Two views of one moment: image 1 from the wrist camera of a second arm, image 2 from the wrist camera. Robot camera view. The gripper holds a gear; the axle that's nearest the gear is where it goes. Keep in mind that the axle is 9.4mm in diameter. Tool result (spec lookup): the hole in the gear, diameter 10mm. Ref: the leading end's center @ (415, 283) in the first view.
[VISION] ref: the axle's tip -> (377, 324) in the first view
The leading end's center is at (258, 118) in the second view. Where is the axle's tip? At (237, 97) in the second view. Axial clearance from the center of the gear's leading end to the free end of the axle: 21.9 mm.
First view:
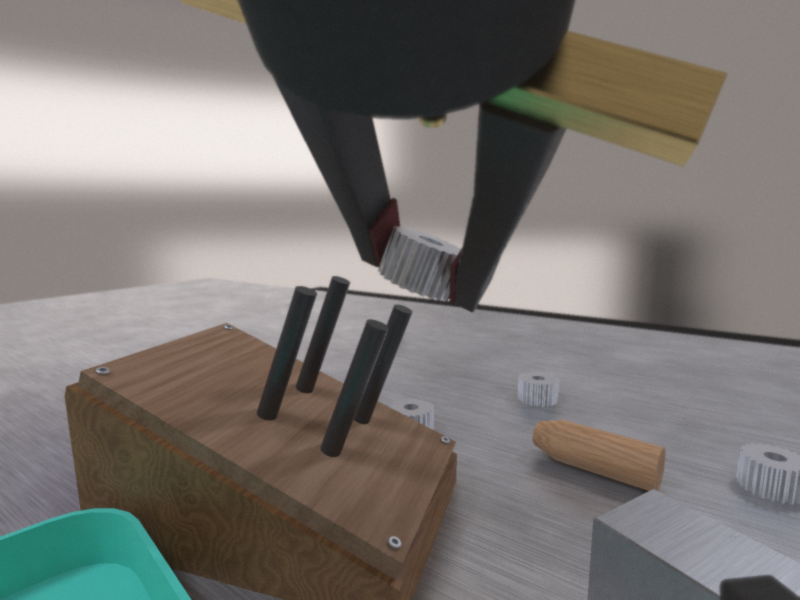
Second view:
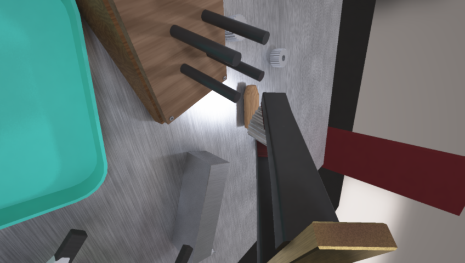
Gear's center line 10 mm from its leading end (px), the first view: (424, 259)
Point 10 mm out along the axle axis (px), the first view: (385, 302)
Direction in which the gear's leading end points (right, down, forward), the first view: [-0.34, 0.90, 0.28]
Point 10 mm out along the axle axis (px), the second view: (247, 103)
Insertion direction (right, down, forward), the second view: [-0.77, -0.50, 0.39]
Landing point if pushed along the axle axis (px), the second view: (236, 105)
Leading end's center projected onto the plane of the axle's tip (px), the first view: (395, 333)

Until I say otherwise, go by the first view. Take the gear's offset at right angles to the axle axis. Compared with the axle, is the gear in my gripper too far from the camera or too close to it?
It's too close to the camera.

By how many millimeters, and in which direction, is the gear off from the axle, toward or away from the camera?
2.5 mm toward the camera

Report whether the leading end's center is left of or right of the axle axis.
Right
